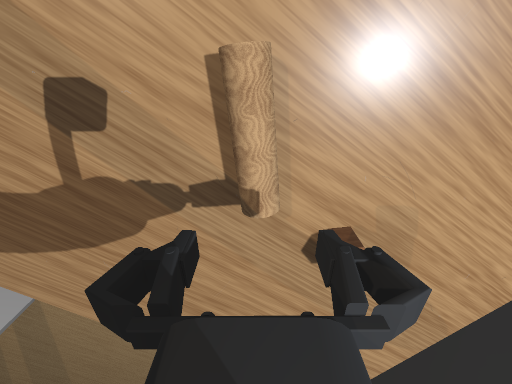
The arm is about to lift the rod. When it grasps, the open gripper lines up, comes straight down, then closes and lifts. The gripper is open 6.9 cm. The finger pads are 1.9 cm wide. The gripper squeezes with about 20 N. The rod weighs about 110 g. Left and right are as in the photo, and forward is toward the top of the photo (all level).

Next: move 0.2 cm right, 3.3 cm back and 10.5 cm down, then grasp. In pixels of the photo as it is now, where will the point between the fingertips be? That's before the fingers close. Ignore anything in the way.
(259, 203)

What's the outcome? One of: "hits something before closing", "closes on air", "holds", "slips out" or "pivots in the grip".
holds

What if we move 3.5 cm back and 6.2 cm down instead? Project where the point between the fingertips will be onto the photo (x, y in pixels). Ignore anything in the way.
(256, 229)

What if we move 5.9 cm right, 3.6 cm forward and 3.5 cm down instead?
(347, 163)

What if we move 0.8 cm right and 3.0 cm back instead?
(270, 279)
